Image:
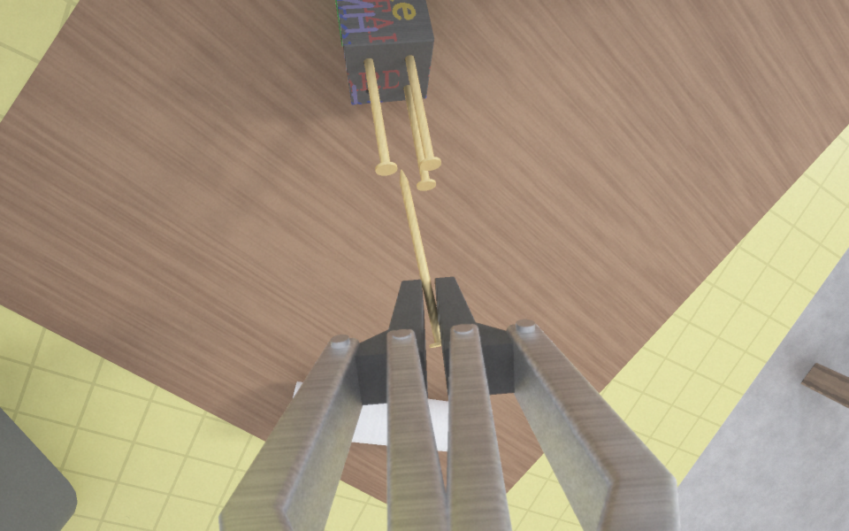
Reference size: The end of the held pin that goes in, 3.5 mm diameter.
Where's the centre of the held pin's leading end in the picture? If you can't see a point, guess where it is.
(401, 169)

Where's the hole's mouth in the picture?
(370, 91)

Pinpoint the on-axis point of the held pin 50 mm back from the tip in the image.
(427, 287)

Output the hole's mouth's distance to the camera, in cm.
18.4 cm

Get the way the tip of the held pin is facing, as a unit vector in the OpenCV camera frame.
[-0.21, -0.94, 0.26]

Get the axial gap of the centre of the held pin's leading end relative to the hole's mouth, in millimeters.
37.7 mm

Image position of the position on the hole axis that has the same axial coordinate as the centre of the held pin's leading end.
(383, 170)

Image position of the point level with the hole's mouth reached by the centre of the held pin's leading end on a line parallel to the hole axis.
(387, 91)

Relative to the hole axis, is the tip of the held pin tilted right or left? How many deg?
left, 2 deg

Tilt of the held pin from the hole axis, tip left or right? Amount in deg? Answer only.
left, 2 deg

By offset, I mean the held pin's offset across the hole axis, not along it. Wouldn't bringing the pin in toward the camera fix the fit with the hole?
Yes

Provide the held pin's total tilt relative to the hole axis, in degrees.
2 deg
